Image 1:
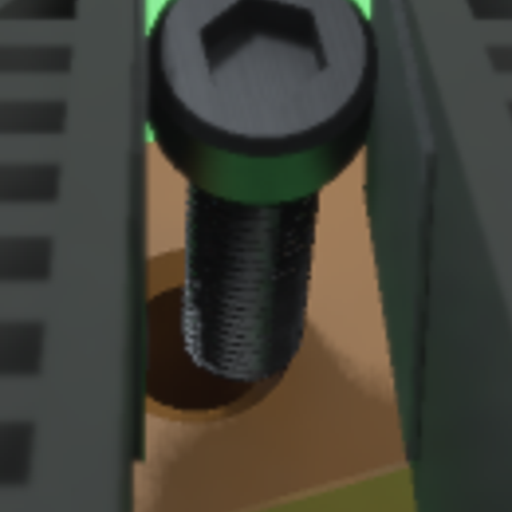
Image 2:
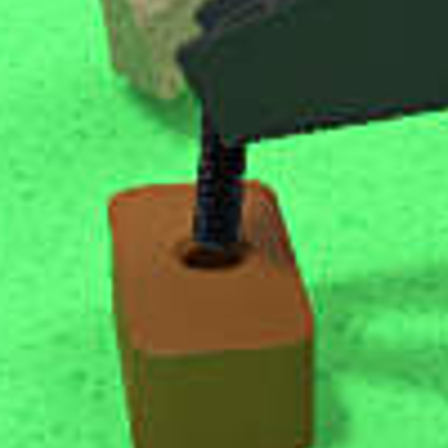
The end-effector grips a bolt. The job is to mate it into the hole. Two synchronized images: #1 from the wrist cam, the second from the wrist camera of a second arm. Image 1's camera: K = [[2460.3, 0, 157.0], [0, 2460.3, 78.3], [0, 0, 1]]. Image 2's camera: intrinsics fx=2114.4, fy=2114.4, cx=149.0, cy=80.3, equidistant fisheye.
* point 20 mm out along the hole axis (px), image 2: [210, 141]
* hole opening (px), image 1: [195, 333]
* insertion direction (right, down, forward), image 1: [0.04, 0.58, 0.81]
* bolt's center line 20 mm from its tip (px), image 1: [253, 180]
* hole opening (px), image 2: [212, 251]
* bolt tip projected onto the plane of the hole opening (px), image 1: [243, 332]
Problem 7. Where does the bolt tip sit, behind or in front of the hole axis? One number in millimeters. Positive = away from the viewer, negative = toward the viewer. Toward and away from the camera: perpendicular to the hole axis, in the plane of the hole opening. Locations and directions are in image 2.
3.1
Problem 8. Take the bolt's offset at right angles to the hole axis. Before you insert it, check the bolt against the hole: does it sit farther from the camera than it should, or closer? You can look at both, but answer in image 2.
Farther
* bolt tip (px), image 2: [215, 238]
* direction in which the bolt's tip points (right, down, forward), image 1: [0.00, 0.52, 0.86]
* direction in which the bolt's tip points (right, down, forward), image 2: [-0.06, 0.91, 0.41]
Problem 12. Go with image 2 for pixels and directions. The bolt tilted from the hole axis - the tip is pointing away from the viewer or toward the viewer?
toward
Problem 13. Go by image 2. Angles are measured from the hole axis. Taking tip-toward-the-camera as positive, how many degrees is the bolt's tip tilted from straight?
2 degrees
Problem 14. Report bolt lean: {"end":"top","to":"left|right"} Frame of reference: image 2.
{"end":"top","to":"right"}
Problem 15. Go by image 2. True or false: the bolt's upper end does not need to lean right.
true
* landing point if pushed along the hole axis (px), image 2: [215, 241]
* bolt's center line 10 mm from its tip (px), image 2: [220, 184]
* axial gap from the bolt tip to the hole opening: 0.5 mm
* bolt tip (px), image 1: [243, 328]
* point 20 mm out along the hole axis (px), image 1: [184, 162]
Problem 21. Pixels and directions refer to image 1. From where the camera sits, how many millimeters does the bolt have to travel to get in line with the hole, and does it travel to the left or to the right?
3.1 mm, to the left
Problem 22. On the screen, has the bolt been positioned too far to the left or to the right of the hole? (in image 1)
It has been positioned too far to the right.
